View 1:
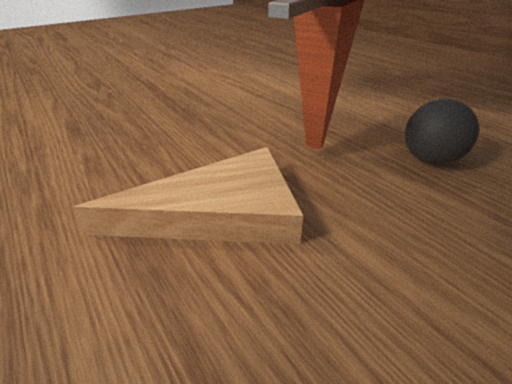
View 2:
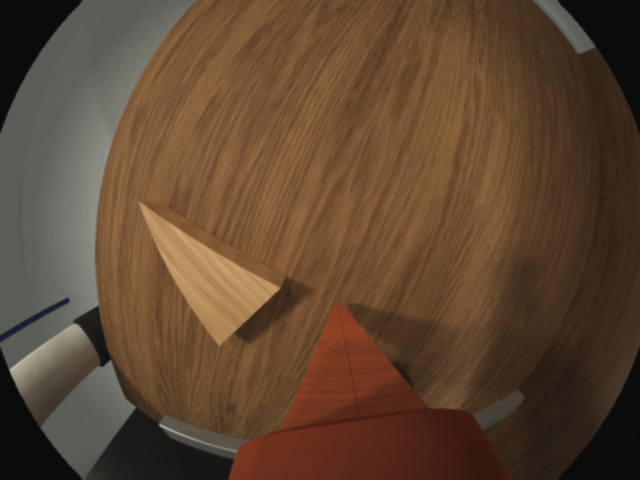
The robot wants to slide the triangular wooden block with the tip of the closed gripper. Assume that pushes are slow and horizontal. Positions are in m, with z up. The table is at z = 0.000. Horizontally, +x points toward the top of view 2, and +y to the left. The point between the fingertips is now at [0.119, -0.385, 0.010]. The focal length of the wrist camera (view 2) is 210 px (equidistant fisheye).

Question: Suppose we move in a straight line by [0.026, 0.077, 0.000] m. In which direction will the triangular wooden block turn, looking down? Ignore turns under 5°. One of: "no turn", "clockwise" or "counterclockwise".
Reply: counterclockwise

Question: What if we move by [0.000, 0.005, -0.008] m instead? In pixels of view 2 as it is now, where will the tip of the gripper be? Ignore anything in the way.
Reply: [329, 304]

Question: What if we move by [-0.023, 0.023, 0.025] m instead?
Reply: [301, 359]
